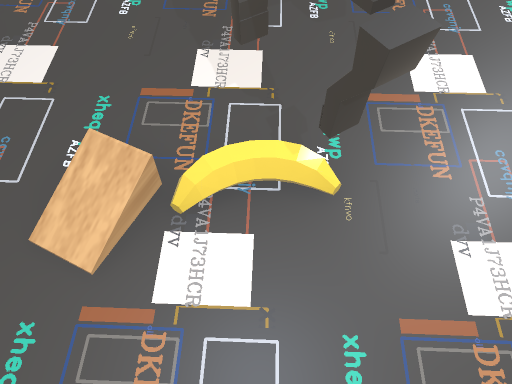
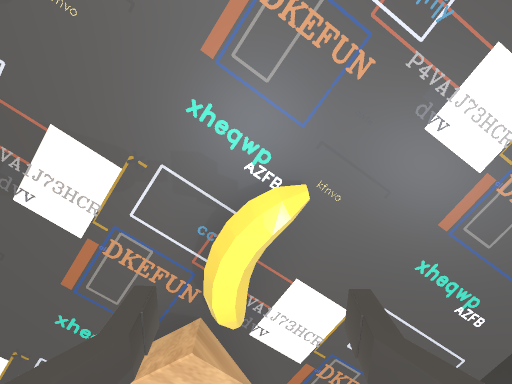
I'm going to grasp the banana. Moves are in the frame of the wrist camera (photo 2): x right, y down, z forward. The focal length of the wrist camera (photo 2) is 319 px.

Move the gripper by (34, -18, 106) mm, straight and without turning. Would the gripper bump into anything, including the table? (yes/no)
yes

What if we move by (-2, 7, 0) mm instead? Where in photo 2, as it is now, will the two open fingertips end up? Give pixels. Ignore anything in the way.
(152, 323) and (340, 325)

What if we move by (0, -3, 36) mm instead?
(179, 275) and (326, 277)

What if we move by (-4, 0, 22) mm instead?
(163, 289) and (324, 291)

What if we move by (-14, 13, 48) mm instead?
(158, 299) and (296, 301)

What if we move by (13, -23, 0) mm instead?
(189, 249) and (378, 252)

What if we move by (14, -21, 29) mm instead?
(203, 243) and (357, 245)

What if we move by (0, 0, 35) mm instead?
(179, 282) and (328, 284)

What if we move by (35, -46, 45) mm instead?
(247, 192) and (387, 195)
